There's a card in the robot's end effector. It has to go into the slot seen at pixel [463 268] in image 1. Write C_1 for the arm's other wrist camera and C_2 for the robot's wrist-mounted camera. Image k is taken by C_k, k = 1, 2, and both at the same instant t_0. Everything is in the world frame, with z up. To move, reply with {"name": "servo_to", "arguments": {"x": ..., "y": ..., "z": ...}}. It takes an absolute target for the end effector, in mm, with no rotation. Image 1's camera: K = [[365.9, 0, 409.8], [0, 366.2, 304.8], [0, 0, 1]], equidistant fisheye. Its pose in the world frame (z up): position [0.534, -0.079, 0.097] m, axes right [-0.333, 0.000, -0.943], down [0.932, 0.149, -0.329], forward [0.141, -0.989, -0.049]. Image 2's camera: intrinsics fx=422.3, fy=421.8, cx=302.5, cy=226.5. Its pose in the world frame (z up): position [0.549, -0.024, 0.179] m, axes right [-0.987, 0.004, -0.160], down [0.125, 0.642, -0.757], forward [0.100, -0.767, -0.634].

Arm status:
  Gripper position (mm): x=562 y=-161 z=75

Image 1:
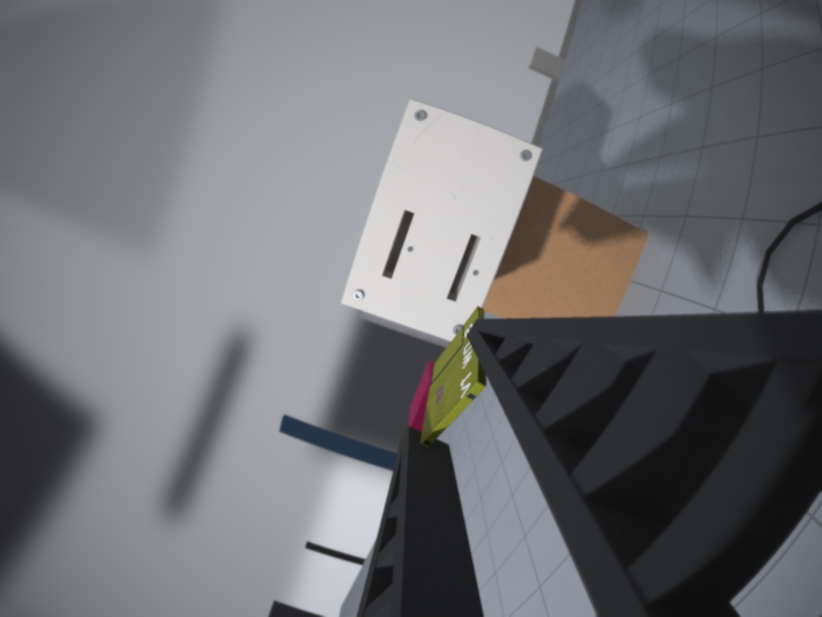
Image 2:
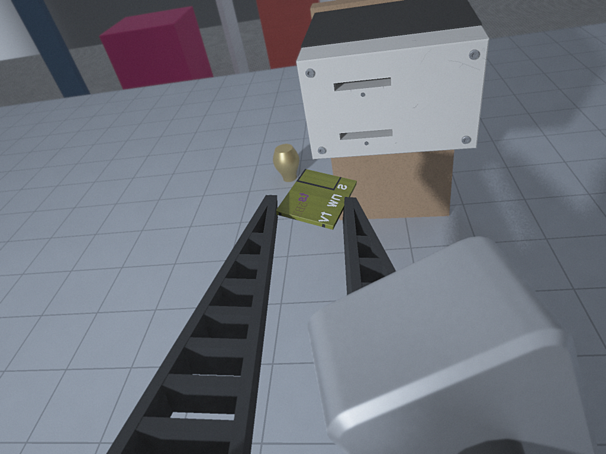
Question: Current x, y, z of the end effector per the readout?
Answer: x=562 y=-161 z=75
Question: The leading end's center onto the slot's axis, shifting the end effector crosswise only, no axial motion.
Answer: {"name": "servo_to", "arguments": {"x": 547, "y": -159, "z": 76}}
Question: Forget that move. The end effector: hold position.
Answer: {"name": "servo_to", "arguments": {"x": 562, "y": -161, "z": 75}}
